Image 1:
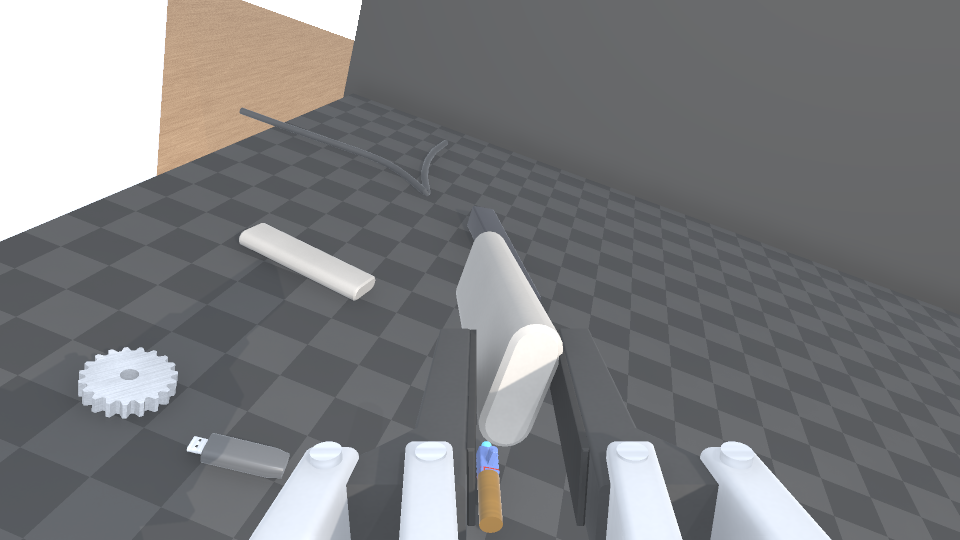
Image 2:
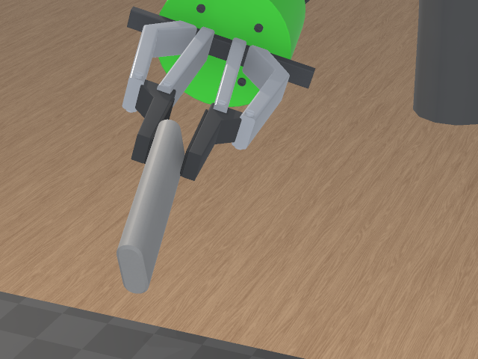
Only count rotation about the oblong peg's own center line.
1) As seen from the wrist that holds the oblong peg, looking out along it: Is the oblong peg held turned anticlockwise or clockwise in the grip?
clockwise

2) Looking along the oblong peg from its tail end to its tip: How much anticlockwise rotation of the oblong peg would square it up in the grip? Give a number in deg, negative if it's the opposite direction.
+20.2

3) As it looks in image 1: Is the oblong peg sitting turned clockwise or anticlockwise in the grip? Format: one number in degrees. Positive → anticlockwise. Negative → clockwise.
-20.2
